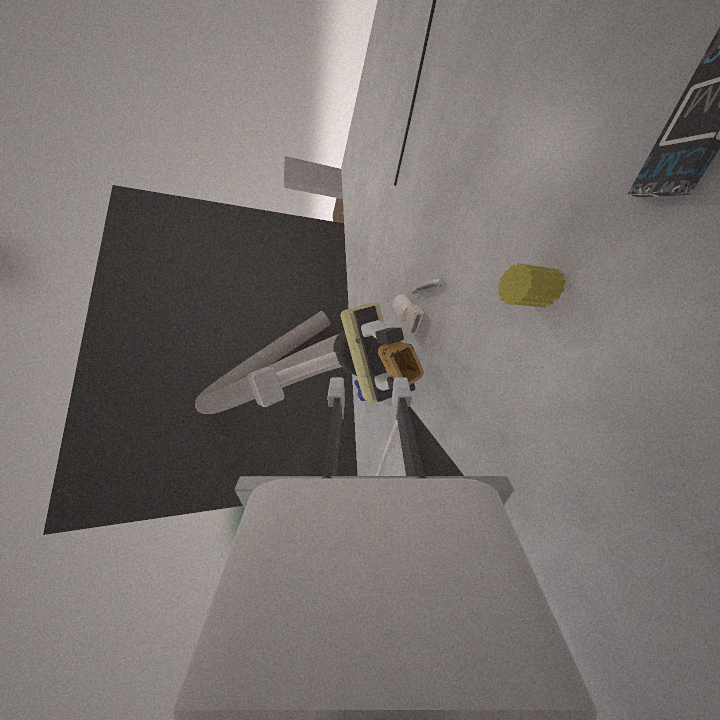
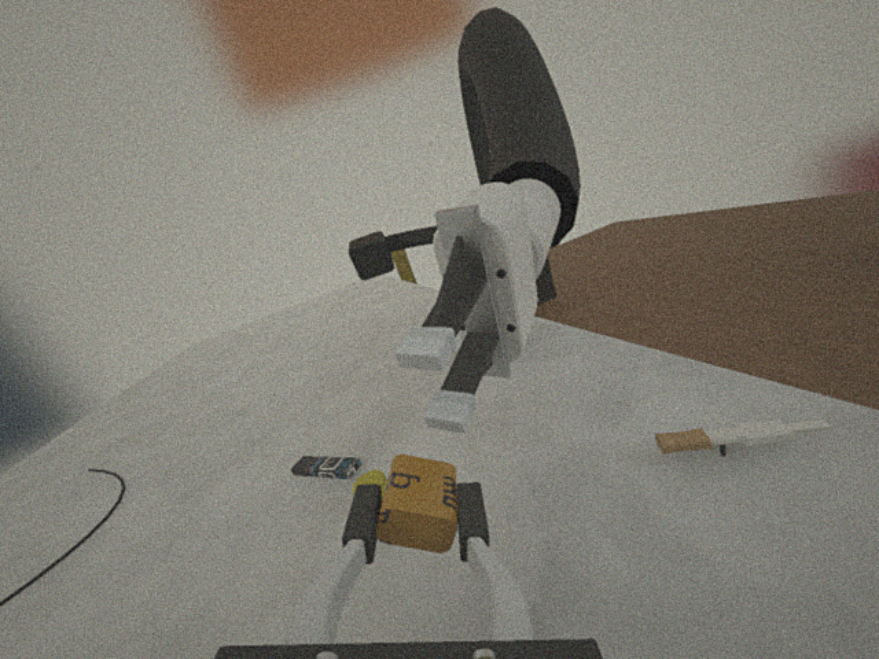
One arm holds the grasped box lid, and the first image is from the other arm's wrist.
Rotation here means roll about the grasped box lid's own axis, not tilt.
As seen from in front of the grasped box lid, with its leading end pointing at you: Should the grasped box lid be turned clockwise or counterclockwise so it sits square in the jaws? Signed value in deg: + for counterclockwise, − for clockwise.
-13
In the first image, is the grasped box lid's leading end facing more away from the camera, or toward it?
toward
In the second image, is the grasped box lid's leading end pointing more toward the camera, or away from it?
away
